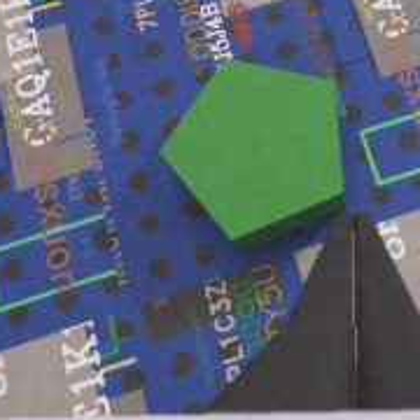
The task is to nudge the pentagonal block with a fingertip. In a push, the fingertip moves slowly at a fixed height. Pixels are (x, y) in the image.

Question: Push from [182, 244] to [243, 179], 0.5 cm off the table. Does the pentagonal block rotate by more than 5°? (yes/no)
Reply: no
